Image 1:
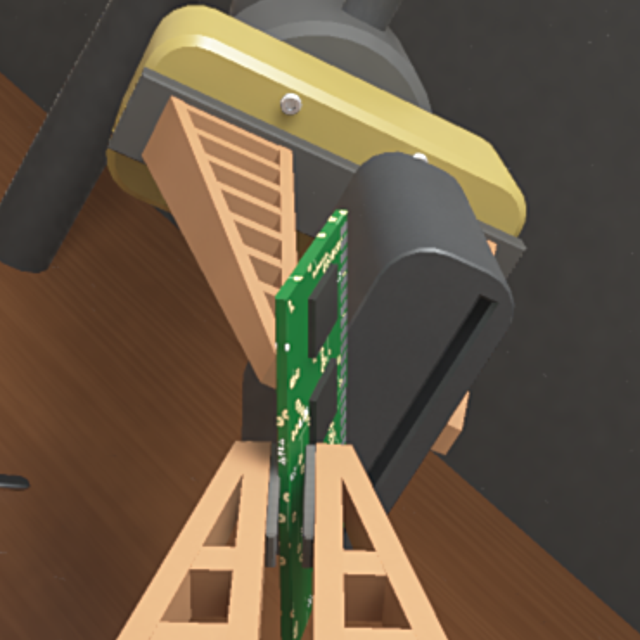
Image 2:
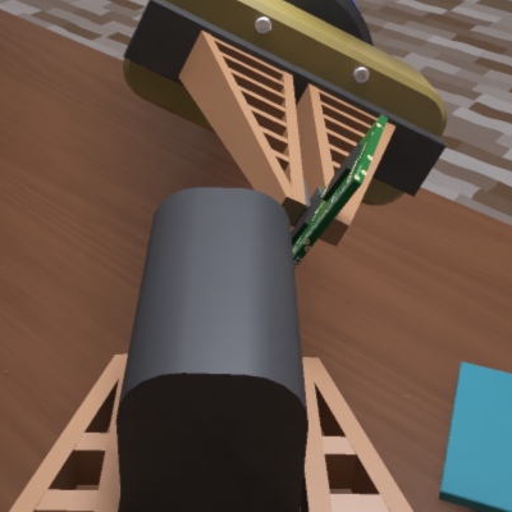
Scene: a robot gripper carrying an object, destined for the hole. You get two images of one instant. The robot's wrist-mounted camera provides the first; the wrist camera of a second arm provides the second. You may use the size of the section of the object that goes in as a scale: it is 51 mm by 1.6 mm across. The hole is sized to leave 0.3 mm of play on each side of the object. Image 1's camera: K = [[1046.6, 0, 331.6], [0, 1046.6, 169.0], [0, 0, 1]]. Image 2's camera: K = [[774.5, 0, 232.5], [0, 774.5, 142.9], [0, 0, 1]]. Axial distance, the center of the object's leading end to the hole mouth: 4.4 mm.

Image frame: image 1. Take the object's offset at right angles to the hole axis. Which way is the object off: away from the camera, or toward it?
toward
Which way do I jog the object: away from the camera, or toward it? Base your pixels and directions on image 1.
away
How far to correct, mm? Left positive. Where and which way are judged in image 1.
-7.8 mm
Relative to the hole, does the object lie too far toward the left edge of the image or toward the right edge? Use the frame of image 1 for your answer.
It lies too far toward the left edge.
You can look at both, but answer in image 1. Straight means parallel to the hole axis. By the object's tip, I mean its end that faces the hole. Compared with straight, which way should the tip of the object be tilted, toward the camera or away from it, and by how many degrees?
Toward the camera, 7°
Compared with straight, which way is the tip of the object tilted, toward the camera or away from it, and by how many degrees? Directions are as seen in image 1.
Away from the camera, 7°
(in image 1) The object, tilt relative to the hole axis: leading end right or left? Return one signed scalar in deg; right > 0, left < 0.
17
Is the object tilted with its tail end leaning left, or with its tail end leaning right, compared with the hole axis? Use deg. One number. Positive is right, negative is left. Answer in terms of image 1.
-17
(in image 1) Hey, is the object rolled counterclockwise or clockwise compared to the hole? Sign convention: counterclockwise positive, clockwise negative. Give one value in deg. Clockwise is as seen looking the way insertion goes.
28
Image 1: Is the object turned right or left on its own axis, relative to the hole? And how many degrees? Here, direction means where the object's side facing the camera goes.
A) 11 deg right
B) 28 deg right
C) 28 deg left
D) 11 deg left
C
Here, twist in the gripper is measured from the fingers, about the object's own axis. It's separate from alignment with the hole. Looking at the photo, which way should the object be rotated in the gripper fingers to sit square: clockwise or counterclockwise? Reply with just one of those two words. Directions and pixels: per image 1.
clockwise
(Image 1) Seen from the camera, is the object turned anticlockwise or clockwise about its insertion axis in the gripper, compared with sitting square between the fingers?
Anticlockwise
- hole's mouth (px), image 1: (404, 431)
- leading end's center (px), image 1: (341, 371)
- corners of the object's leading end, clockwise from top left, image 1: (336, 213), (347, 214), (346, 516), (335, 514)
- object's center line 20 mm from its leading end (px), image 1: (306, 444)
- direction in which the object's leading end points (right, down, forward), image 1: [0.24, -0.29, 0.93]
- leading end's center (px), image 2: (277, 283)
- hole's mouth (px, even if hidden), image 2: (186, 332)
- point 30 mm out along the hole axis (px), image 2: (196, 234)
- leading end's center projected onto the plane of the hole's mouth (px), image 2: (278, 299)
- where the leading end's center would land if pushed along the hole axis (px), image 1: (339, 355)
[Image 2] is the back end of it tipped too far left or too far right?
right
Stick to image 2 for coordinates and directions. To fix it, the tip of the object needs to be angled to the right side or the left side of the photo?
It needs to be angled to the right side.
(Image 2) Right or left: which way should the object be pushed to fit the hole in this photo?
It should be pushed to the left.
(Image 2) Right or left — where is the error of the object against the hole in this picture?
Right
